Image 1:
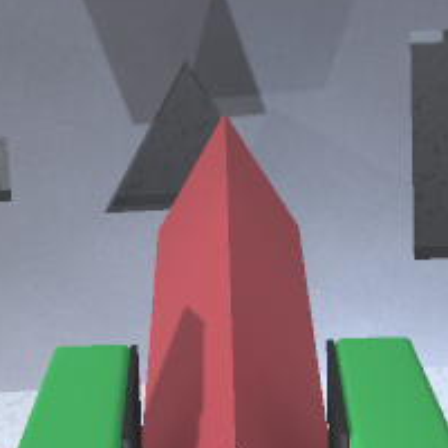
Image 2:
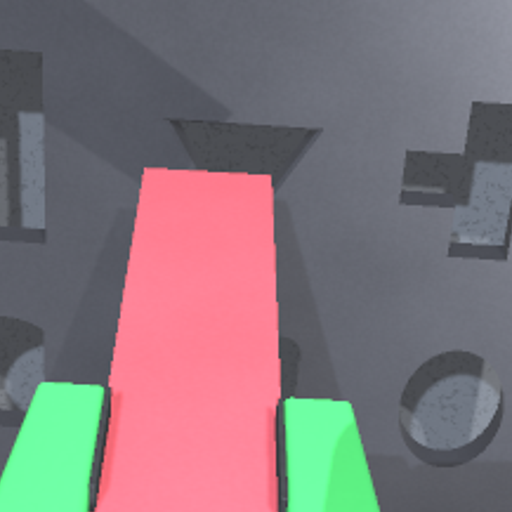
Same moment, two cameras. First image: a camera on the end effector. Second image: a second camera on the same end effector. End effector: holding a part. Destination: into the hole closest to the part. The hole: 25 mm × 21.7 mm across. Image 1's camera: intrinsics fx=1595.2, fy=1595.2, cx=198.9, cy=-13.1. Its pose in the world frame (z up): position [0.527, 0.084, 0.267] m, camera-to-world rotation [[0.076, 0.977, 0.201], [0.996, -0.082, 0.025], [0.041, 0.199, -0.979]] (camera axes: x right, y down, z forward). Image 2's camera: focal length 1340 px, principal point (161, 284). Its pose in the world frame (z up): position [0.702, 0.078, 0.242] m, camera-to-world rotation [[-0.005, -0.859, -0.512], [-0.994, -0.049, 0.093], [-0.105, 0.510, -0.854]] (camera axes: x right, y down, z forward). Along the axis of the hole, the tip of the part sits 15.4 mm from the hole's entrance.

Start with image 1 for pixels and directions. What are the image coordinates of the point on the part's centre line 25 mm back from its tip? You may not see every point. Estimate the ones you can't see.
(229, 261)
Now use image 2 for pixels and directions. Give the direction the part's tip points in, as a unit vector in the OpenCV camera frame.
[0.06, -0.48, 0.88]
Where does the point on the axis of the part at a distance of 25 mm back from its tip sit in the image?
(201, 278)
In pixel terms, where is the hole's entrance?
(240, 165)
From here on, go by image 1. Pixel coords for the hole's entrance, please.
(190, 159)
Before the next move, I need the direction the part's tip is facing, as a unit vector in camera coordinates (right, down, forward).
[0.01, -0.24, 0.97]
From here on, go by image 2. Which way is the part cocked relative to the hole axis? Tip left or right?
left
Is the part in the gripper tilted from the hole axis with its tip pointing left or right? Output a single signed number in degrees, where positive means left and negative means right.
3
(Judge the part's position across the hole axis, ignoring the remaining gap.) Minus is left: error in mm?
-4.8 mm
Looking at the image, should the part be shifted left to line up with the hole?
No
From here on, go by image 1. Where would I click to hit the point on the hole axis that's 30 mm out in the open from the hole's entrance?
(198, 227)
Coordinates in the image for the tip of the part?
(227, 190)
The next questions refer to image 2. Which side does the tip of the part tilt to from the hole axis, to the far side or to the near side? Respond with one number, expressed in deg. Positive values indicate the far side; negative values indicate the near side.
3
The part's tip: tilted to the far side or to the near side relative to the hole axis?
far side
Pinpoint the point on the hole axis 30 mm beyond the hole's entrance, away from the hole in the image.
(229, 251)
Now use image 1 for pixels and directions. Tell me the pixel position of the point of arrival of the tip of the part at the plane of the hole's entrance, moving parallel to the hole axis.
(221, 158)
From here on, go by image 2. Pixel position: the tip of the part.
(205, 204)
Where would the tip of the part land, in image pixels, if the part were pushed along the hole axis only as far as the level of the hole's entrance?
(212, 163)
